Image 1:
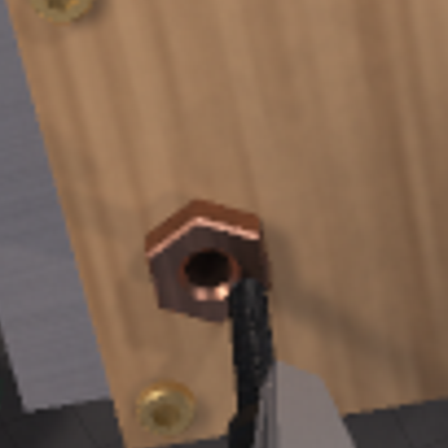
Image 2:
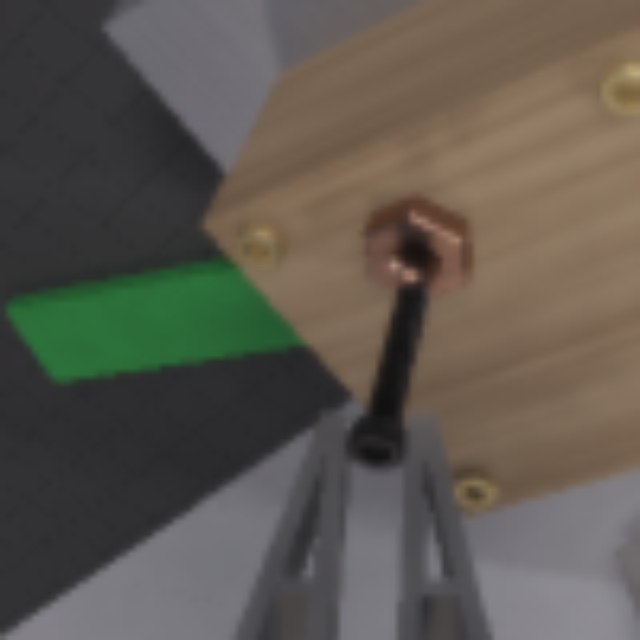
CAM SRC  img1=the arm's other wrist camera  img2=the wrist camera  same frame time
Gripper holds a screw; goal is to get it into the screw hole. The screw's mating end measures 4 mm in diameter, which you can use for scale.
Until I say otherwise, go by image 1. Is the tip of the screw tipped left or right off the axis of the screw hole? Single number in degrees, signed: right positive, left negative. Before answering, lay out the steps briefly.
Tip at (246, 293)
10 mm back along its center line: (253, 352)
If it were straight, that would be at (250, 357)
The difference has a component of 2.9 px right
At about 10.59 px/mm, that's 2.9 / 10.59 = 0.3 mm
Its rear end leans asin(0.3 / 10) = 2° that way, so its tip points left
=> -2
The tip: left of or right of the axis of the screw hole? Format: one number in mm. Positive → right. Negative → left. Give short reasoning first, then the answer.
Tip at (246, 293), screw hole at (209, 274)
Gap along the axis ≈ 1.1 mm
Pushed straight in, it lands at (246, 286)
Its miss has a component of 36.8 px right
Scale that way ≈ 9.96 px/mm
Offset = 36.8 / 9.96 = 3.7 mm
=> 3.7
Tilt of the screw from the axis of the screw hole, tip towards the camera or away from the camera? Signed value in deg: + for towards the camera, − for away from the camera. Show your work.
If it were straight, the screw would be seen about 37° from end-on
It's seen about 33° from end-on
Its rear end leans 37 - 33 = 4° towards the camera, so its tip points away from the camera
=> -4
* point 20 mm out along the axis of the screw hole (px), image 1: (212, 407)
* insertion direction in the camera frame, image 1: [-0.05, -0.38, 0.92]
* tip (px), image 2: (413, 294)
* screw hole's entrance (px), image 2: (414, 261)
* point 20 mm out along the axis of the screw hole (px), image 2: (371, 386)
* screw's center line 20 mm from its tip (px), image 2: (382, 422)
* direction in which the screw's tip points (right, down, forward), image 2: [0.16, -0.63, 0.76]
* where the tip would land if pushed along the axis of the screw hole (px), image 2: (415, 287)
